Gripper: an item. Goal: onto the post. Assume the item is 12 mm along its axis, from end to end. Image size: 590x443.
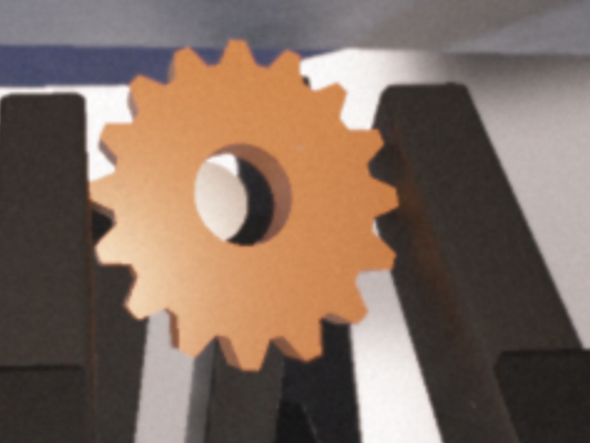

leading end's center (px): (229, 202)
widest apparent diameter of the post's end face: 83 px
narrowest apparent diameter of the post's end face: 76 px
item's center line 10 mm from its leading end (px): (241, 195)

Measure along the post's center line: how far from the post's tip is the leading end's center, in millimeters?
Can't tell exactly when looking along the axis: roughly 0 to 9 mm. A look from the side would help.
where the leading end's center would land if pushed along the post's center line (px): (223, 206)

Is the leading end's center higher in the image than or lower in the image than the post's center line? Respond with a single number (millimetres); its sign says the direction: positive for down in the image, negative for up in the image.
+0.7

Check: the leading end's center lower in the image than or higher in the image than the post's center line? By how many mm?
lower, 0.7 mm
